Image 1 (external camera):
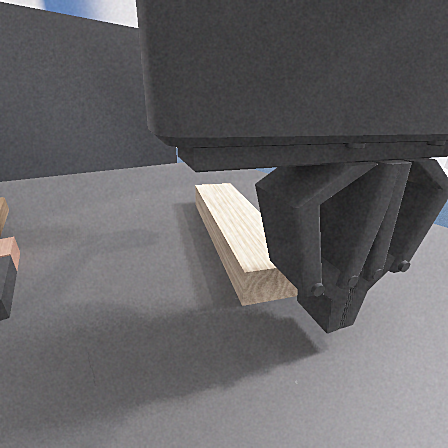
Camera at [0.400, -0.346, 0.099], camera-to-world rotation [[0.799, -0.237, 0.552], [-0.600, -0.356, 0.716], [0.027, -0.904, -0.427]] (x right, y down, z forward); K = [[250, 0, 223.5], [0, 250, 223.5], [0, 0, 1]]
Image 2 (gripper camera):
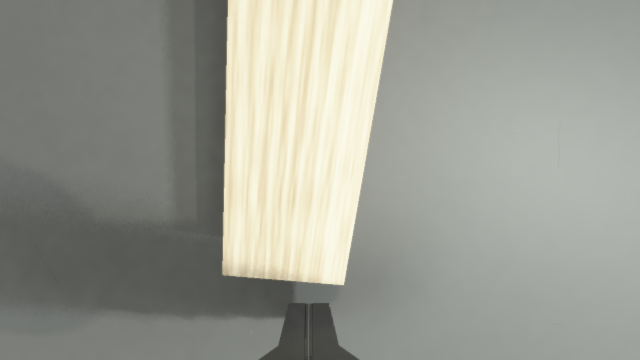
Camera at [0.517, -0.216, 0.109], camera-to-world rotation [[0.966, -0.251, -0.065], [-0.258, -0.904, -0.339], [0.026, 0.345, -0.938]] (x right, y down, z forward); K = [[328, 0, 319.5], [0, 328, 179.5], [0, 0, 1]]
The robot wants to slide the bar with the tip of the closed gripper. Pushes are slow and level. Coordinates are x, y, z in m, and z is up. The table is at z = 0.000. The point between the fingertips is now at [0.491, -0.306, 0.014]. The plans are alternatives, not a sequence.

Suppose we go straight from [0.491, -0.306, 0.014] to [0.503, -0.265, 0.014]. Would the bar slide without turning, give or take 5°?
Yes.

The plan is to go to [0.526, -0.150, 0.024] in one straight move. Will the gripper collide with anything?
Yes.

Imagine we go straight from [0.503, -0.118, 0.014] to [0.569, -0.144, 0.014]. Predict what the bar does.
It slides, and turns clockwise by about 30° (seen from above).

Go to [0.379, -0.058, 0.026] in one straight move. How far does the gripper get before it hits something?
About 0.022 m

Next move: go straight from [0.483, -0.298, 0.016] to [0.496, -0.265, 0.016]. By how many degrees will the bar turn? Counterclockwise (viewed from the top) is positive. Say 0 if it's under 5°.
0

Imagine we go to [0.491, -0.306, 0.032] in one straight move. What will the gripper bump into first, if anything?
Nothing

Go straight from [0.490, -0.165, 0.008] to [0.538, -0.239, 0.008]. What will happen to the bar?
It slides, and turns counterclockwise by about 5° (seen from above).

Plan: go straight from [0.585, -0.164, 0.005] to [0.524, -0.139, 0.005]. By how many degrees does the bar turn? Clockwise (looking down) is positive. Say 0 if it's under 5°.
-31

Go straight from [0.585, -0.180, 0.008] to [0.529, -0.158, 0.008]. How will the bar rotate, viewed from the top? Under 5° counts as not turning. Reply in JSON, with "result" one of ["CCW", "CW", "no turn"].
{"result": "CCW"}

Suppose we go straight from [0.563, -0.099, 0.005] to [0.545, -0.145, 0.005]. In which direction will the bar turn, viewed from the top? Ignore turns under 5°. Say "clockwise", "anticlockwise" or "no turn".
no turn

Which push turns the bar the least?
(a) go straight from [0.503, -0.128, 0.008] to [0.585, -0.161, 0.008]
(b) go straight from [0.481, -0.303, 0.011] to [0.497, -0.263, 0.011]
(b)

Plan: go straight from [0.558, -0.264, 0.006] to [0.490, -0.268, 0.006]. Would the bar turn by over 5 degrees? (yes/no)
yes

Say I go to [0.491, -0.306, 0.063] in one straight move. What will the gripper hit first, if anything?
Nothing

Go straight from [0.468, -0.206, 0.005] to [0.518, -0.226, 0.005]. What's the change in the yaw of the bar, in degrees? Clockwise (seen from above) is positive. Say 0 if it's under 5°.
-26

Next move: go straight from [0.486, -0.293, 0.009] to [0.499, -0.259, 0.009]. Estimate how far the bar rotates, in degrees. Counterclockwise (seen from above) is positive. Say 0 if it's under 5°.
0

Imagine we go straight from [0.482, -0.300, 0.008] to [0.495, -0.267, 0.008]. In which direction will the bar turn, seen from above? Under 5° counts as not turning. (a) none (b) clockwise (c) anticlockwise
a
